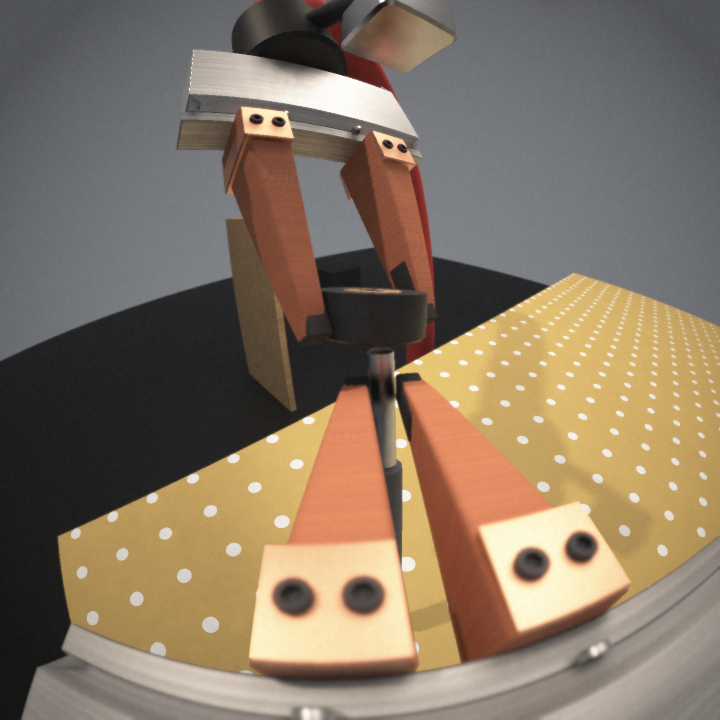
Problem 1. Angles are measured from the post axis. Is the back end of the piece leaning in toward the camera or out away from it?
toward
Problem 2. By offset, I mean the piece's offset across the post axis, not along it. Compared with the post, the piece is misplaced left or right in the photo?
Left
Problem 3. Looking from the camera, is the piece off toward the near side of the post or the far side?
Far side
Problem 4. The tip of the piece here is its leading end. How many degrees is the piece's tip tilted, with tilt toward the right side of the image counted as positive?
-5°
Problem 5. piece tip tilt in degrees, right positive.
-5
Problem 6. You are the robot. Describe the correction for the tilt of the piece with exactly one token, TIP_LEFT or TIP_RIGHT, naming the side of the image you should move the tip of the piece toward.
TIP_RIGHT
